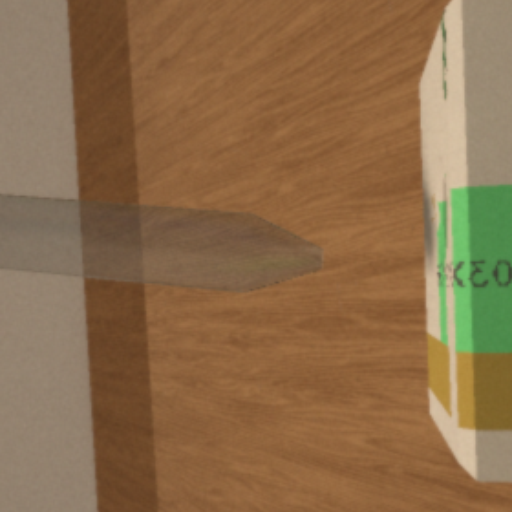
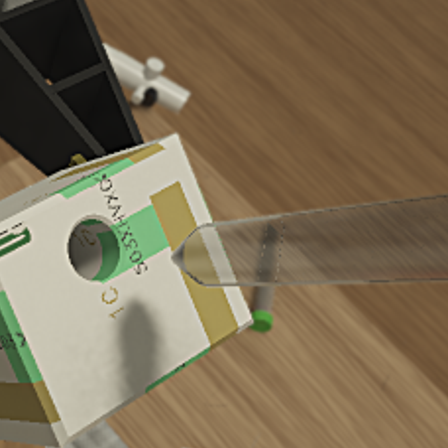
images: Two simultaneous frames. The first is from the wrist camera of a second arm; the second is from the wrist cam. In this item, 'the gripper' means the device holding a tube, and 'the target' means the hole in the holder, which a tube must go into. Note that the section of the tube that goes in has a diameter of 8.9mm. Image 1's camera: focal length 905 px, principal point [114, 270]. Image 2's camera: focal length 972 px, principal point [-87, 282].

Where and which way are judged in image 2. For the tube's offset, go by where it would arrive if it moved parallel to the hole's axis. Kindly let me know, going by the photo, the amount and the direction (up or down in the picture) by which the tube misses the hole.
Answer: Down, 3.1 mm
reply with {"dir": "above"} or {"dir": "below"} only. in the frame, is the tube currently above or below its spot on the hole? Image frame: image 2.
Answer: {"dir": "below"}
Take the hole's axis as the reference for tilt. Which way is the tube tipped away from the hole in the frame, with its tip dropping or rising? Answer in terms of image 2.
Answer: rising
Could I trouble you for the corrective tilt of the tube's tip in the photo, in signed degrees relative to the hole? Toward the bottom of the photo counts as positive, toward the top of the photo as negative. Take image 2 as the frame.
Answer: +2.4°
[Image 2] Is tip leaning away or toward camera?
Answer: away
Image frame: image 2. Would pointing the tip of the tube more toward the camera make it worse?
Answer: No
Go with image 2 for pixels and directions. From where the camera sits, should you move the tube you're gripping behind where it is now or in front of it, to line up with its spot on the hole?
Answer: In front
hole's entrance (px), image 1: [441, 211]
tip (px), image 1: [322, 259]
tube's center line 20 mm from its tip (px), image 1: [144, 244]
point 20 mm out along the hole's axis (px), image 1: [242, 220]
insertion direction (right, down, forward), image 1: [0.97, -0.03, -0.25]
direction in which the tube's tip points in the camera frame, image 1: [0.96, 0.09, -0.26]
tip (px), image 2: [177, 257]
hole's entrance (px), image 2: [96, 249]
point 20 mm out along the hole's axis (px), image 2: [182, 234]
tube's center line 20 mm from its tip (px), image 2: [268, 251]
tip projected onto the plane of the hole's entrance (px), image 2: [127, 265]
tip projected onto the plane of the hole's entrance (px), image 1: [438, 256]
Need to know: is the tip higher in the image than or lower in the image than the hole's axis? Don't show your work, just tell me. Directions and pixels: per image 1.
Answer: lower
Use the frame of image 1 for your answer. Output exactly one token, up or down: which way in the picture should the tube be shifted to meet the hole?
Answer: up
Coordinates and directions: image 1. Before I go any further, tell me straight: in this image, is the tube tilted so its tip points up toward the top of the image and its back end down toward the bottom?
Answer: No
